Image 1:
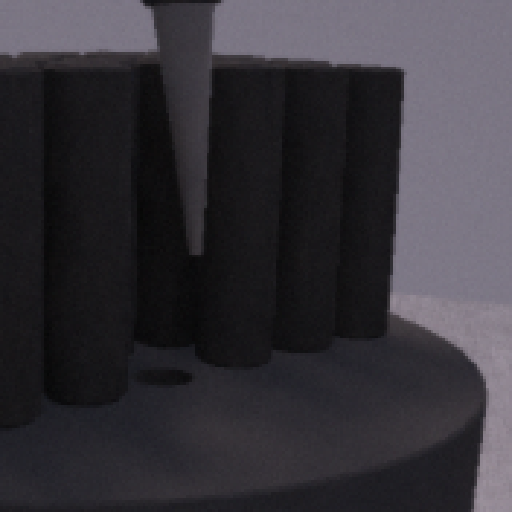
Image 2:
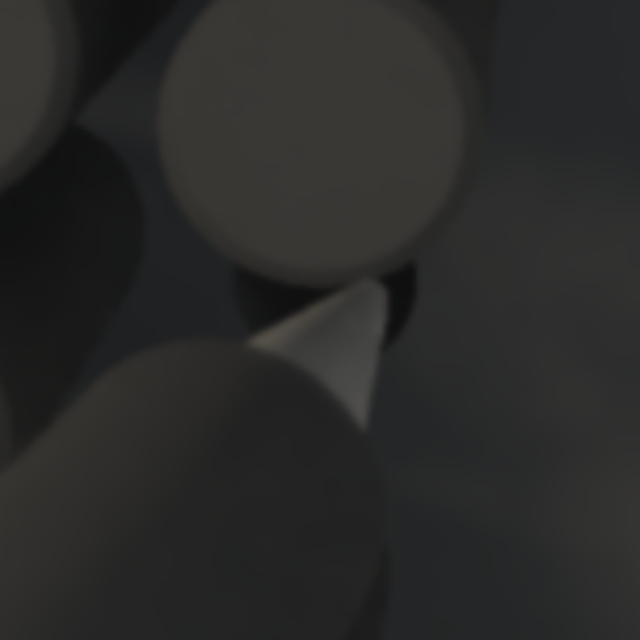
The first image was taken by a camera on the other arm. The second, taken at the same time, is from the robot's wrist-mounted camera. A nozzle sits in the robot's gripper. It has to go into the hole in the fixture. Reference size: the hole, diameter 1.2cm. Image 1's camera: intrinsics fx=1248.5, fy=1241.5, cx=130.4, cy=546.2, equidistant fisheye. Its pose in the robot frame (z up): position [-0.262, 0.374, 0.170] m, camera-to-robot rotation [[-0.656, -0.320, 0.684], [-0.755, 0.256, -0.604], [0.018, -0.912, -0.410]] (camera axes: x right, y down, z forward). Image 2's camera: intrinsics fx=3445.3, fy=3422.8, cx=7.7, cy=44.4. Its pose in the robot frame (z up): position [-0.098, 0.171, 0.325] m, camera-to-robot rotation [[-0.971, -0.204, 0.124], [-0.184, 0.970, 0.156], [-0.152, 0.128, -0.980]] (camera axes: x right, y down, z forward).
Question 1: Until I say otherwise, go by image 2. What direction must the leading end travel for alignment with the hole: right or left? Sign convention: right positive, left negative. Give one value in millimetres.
-4.0
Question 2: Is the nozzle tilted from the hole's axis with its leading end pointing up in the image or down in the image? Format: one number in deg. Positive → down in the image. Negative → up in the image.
0
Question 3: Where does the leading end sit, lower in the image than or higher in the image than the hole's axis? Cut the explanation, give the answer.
Higher
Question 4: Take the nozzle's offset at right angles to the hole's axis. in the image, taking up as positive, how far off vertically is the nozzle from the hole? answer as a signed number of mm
+3.9 mm
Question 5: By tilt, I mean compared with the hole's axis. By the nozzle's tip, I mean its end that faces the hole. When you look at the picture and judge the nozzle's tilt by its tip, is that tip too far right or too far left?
The tip is too far right.
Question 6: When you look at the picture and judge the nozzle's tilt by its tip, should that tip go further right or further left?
The tip should go further left.
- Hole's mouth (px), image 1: [162, 376]
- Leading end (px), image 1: [195, 253]
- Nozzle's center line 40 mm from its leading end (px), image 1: [185, 41]
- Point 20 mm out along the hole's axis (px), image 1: [165, 275]
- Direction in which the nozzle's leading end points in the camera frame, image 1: [0.06, 0.93, 0.35]
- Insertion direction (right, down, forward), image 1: [-0.02, 0.91, 0.41]
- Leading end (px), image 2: [368, 299]
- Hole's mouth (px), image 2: [324, 281]
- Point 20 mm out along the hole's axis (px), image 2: [304, 346]
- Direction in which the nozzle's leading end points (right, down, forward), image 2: [0.24, -0.12, 0.96]
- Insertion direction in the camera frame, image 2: [0.15, -0.13, 0.98]
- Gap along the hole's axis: 24.2 mm
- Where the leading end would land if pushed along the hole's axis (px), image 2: [386, 225]
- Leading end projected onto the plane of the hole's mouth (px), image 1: [191, 376]
